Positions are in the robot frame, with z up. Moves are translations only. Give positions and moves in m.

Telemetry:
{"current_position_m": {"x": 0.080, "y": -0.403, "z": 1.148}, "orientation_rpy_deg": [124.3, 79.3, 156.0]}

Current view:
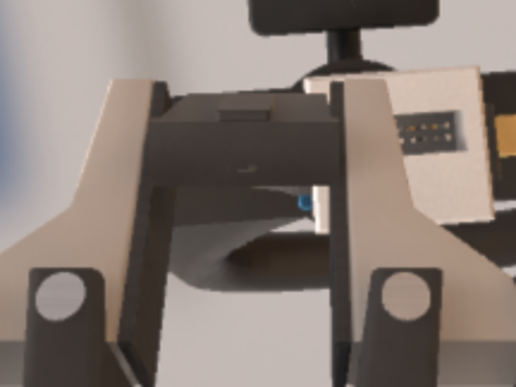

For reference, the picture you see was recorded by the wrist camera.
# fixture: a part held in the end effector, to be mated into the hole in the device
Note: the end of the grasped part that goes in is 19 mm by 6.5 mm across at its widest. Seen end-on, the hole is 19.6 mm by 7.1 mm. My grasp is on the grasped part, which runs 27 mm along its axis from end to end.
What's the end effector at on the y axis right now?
-0.403 m
